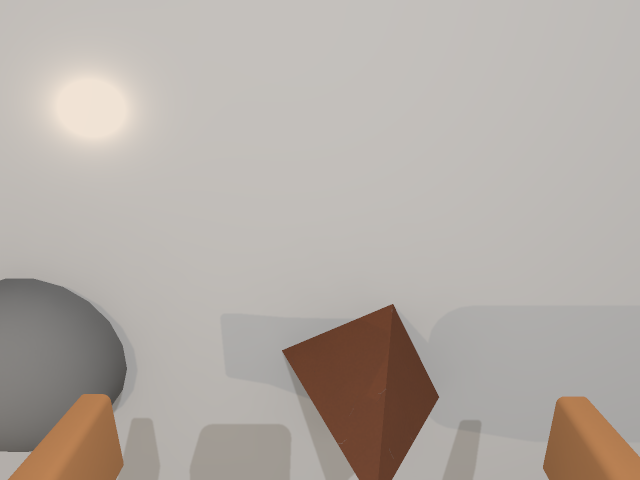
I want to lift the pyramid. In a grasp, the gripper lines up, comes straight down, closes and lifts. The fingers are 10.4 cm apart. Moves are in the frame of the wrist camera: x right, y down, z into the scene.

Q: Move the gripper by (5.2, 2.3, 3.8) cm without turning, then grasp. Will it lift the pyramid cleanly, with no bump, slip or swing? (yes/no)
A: no

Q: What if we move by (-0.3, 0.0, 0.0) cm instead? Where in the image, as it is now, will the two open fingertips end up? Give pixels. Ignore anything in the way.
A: (104, 432) and (535, 435)

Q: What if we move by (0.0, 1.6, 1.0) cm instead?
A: (134, 475) and (529, 478)
